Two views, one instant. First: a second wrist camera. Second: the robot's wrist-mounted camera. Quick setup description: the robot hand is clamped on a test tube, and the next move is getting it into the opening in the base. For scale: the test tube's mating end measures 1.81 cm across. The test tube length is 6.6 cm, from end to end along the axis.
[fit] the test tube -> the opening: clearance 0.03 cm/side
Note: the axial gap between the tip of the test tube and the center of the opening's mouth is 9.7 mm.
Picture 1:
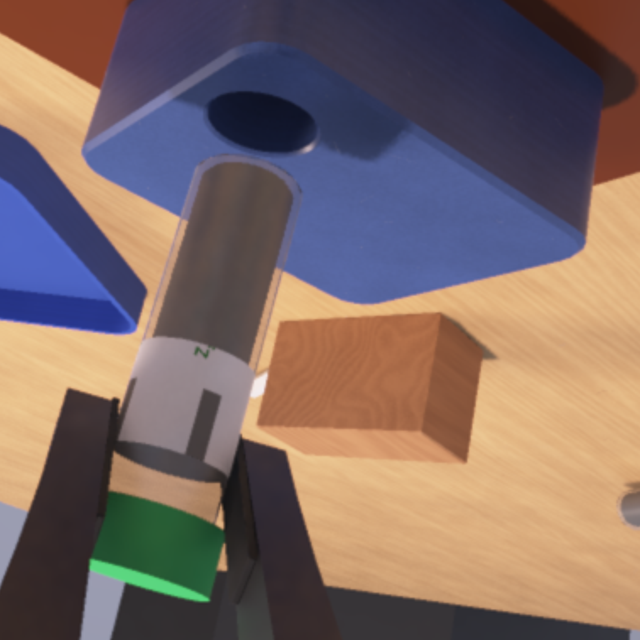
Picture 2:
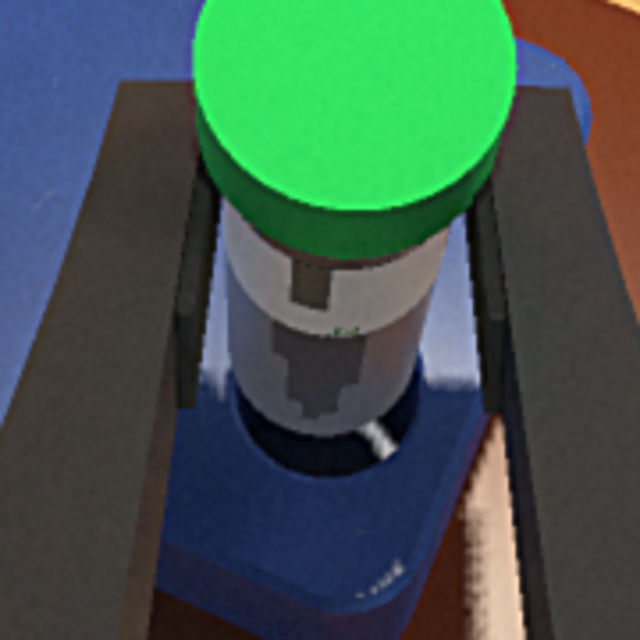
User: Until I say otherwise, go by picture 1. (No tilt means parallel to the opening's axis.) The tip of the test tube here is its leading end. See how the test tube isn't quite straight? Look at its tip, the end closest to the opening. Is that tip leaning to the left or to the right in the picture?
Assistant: Right
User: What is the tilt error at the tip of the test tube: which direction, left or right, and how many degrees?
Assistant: Right, 2°
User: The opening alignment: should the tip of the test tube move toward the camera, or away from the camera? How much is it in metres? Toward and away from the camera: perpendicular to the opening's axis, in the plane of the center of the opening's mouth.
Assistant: Toward, 0.0012 m
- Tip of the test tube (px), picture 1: [249, 180]
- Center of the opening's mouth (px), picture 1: [261, 126]
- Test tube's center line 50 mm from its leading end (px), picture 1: [165, 472]
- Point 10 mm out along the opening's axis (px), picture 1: [248, 178]
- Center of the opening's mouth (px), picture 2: [327, 382]
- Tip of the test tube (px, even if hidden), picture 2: [322, 342]
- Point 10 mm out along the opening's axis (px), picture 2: [327, 353]
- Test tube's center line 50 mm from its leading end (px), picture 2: [344, 144]
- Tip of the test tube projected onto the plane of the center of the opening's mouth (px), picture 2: [322, 371]
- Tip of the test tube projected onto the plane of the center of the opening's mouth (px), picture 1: [262, 130]
